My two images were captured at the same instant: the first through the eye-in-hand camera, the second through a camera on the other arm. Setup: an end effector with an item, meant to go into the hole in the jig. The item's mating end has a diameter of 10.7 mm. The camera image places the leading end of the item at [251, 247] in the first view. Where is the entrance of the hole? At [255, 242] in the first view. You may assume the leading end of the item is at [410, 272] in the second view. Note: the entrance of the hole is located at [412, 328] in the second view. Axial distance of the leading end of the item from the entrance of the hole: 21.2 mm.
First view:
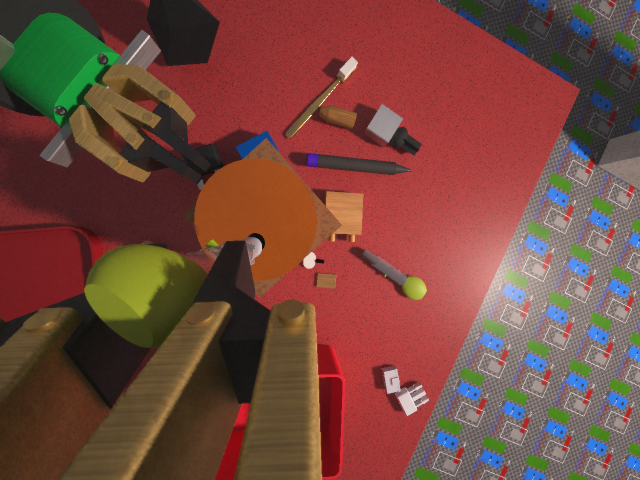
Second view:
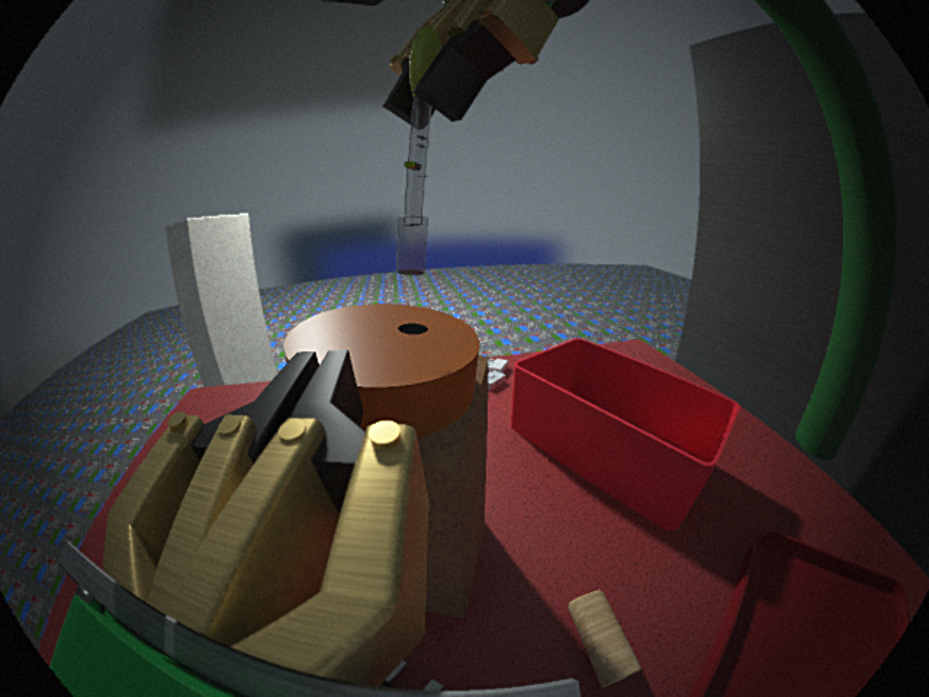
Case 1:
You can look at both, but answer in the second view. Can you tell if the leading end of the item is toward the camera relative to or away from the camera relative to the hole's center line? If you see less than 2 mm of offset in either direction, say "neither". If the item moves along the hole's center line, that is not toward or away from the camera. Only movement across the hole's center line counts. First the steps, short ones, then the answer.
The second view: leading end at [410, 272], hole at [412, 328]
The first view: leading end at [251, 247], hole at [255, 242]
Let g be the gap along the axis, d the offset away from the second view's camera, and s the offset to the right in the second view
s ≈ -1.7 mm
In the second view it looks 20.6 mm out along the axis: 0.93 g + 0.38 d = 20.6
In the first view it looks 1.2 mm across the axis (down is positive): 0.84 d + 0.55 s = 1.2
Solving: g = 21.1 mm, d = 2.5 mm
So: Away
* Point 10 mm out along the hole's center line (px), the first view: [251, 244]
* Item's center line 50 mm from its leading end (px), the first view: [214, 266]
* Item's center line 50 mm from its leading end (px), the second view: [419, 135]
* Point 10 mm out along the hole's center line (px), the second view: [413, 303]
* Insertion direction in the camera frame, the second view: [-0.09, 0.90, 0.42]
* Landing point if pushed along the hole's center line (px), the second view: [408, 326]
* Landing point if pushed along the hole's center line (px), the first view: [260, 242]
